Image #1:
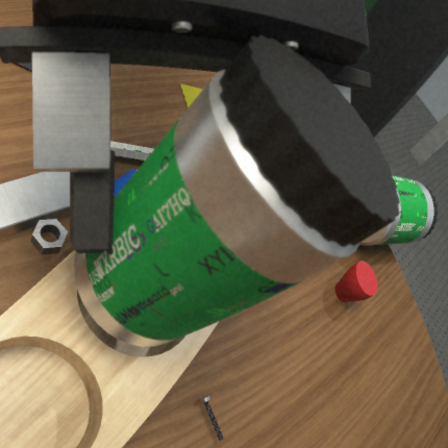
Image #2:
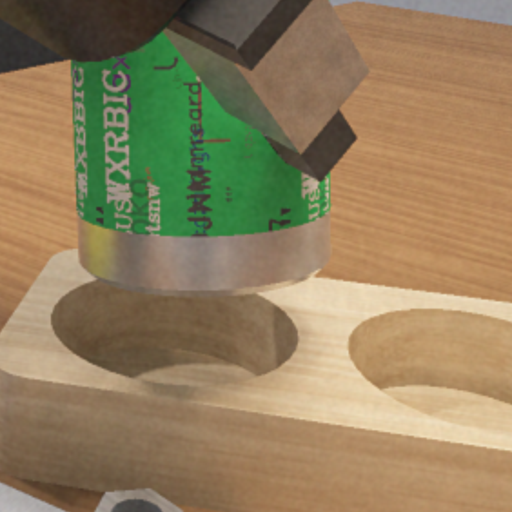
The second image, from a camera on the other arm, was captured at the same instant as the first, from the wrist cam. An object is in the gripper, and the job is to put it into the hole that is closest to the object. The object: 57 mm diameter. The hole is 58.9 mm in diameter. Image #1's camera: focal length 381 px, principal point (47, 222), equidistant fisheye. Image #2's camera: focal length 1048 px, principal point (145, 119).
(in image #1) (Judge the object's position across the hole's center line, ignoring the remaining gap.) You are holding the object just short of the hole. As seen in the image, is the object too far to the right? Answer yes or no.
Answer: No
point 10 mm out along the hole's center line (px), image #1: (148, 285)
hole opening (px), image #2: (174, 322)
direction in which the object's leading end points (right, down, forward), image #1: [-0.30, 0.47, 0.83]
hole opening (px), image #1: (139, 293)
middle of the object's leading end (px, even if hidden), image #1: (137, 278)
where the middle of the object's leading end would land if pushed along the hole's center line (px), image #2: (197, 336)
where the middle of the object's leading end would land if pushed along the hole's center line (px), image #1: (123, 293)
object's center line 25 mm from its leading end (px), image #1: (172, 253)
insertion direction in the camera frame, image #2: [-0.07, 0.96, 0.26]
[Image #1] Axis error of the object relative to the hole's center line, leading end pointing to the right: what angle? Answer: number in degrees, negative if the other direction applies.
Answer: -9.4
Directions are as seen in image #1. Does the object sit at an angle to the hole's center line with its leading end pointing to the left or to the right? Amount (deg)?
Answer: 9.4° left
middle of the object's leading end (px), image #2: (203, 261)
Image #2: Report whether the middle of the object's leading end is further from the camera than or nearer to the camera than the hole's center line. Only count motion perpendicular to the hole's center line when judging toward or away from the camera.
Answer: nearer
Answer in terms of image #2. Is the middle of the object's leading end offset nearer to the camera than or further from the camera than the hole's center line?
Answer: nearer
